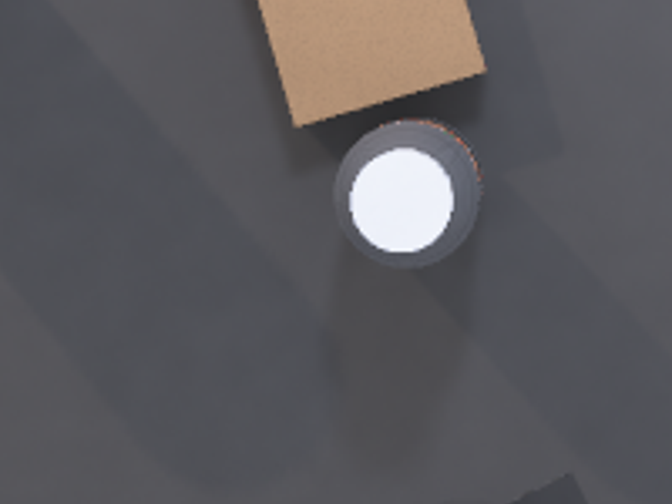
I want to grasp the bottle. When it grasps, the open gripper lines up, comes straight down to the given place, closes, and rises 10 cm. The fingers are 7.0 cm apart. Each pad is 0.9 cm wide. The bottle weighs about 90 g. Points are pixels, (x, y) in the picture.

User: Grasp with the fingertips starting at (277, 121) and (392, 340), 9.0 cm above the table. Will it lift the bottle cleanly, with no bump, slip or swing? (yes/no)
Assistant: no
